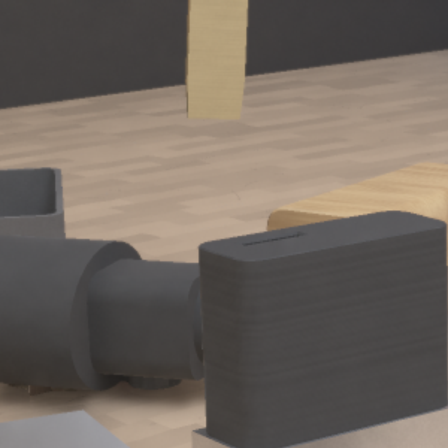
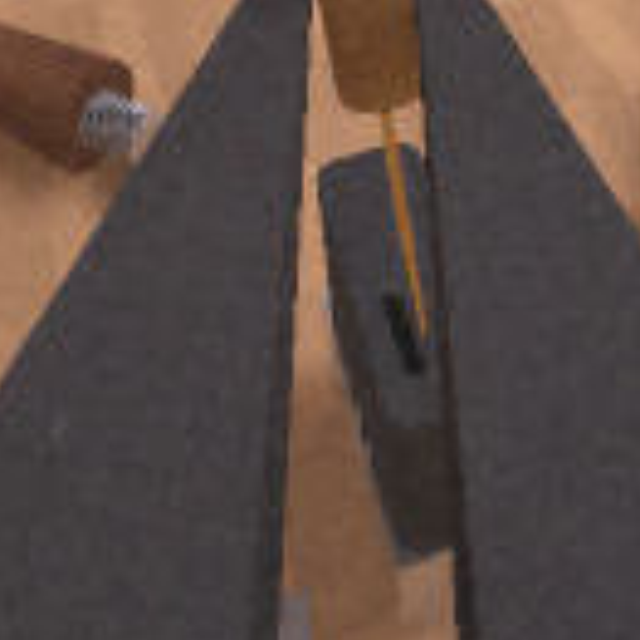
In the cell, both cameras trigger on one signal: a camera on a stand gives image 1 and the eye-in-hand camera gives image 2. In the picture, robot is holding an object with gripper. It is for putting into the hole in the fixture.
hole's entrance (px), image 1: (271, 238)
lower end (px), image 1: (213, 118)
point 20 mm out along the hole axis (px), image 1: (268, 152)
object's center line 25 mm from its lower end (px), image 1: (218, 4)
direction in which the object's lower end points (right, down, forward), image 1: [-0.06, 0.98, 0.20]
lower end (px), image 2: (416, 304)
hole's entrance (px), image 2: (402, 331)
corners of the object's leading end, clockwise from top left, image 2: (407, 273), (410, 272), (426, 337), (423, 337)
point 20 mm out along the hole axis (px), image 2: (398, 265)
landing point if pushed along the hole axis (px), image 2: (421, 403)
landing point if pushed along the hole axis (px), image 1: (219, 246)

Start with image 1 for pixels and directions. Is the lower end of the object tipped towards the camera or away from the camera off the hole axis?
towards

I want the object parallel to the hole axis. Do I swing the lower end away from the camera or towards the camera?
away

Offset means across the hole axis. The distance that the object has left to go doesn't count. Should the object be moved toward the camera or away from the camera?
away from the camera

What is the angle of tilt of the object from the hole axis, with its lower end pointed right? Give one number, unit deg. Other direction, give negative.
-4

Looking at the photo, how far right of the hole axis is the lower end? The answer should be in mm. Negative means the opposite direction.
-12

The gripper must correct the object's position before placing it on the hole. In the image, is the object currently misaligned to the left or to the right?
To the left

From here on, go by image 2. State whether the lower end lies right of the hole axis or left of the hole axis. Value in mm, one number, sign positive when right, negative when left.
+3
